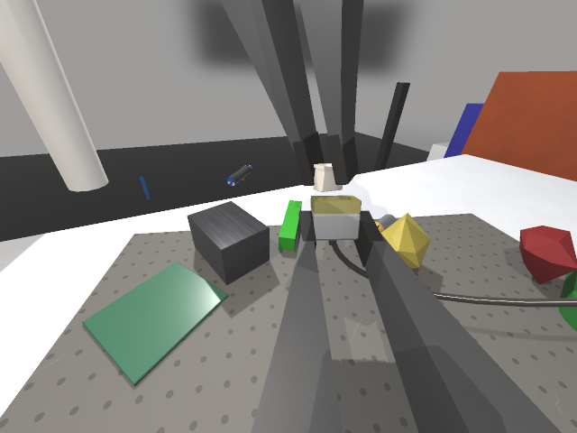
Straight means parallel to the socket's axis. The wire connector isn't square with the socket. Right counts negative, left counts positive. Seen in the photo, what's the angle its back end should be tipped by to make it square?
5°
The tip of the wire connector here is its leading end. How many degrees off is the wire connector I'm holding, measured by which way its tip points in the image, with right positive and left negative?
-5°
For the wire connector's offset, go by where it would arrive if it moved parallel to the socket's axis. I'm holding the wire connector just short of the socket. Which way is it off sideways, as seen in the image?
Left.
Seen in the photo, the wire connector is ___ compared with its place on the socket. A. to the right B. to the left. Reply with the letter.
B
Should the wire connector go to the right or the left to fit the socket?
It should go to the right.
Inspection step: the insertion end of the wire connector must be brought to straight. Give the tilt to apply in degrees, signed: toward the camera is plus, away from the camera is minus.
4°
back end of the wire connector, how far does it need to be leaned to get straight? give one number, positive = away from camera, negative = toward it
+4°
